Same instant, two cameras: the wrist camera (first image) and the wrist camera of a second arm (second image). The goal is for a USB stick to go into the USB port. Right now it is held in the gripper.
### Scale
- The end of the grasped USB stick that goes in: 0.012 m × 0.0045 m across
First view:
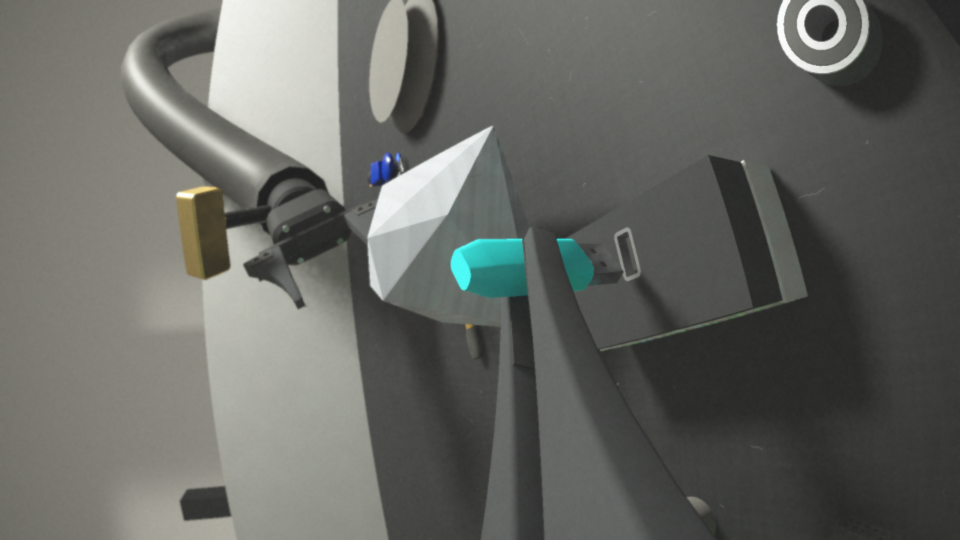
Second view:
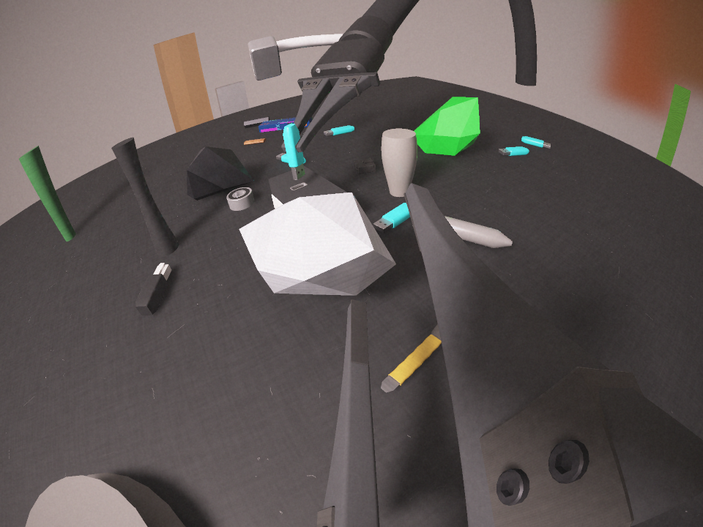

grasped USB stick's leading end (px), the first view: (609, 262)
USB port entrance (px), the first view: (627, 254)
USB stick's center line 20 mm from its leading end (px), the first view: (553, 265)
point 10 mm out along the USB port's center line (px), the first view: (602, 255)
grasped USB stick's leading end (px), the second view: (299, 177)
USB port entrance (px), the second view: (298, 186)
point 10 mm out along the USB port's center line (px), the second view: (296, 176)
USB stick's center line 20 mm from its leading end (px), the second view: (295, 155)
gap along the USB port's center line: 8 mm
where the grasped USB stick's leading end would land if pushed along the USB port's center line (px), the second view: (300, 185)
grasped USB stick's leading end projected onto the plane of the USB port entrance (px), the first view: (629, 261)

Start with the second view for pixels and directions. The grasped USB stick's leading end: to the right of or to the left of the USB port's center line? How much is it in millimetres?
2 mm right

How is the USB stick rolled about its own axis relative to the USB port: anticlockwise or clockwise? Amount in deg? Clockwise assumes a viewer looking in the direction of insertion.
30° anticlockwise

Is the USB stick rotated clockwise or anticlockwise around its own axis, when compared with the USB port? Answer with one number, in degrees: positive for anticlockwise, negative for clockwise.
30

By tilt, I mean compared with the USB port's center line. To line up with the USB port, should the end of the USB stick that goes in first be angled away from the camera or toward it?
away

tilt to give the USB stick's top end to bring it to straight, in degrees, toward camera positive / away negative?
+2°

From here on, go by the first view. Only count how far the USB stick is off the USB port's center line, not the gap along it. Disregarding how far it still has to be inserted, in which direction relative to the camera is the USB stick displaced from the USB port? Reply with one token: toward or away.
toward

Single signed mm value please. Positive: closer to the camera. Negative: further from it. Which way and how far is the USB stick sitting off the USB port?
1

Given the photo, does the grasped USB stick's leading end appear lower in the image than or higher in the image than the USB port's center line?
lower

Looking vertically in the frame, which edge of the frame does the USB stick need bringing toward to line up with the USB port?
The top edge
